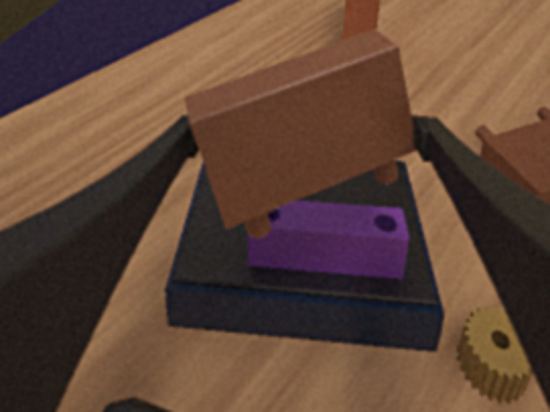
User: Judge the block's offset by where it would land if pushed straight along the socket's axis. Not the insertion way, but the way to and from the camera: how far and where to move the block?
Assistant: 23 mm farther from the camera
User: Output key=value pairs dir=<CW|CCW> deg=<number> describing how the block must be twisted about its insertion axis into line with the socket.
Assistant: dir=CW deg=20
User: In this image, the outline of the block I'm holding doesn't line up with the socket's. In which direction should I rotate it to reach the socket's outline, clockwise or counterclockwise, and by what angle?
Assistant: Clockwise, 20°.
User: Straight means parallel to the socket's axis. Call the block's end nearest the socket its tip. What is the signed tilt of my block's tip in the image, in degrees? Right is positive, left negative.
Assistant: 15°
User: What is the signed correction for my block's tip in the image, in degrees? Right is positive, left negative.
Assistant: -15°
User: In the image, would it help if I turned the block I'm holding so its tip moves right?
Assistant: No
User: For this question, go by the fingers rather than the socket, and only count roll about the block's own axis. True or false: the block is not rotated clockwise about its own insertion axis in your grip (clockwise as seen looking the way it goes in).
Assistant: True
